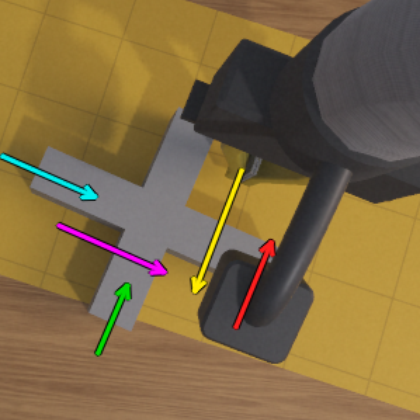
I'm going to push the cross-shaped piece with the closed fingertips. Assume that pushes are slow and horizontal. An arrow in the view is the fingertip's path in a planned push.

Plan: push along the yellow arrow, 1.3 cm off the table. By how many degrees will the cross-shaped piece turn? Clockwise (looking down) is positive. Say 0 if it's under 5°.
35
